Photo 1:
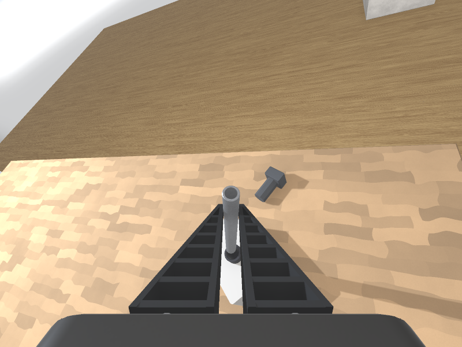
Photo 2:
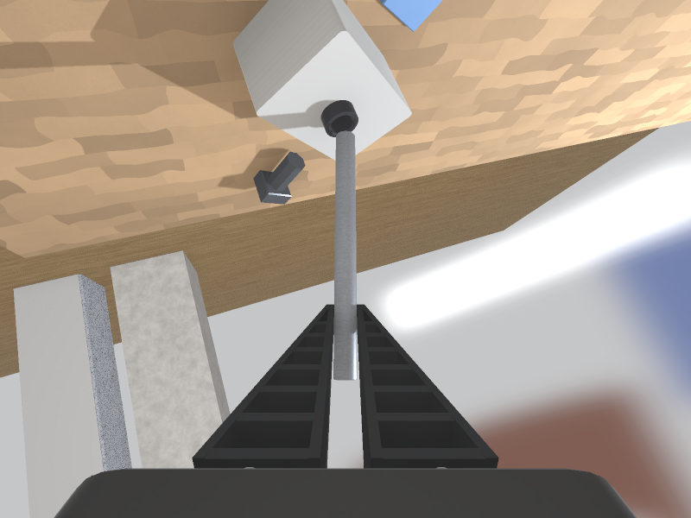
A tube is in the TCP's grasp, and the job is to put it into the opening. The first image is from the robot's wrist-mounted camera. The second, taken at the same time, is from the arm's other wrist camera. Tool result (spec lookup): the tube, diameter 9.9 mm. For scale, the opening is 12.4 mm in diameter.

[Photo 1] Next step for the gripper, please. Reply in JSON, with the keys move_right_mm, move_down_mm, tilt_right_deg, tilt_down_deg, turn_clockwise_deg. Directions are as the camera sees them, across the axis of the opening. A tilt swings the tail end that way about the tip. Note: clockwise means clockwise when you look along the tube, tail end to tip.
{"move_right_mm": -0.1, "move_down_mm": 3.0, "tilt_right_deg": -20, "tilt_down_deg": -1, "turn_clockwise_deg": 0}
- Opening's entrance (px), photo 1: (232, 252)
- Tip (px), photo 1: (231, 248)
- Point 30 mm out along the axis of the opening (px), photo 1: (221, 244)
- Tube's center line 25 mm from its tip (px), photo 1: (231, 241)
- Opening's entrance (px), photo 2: (342, 125)
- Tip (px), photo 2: (345, 137)
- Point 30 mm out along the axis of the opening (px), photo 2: (363, 174)
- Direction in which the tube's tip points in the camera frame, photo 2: [0.00, -0.96, 0.30]
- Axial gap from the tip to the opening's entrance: 5.0 mm
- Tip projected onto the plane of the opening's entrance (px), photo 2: (342, 129)
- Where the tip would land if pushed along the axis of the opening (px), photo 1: (232, 249)
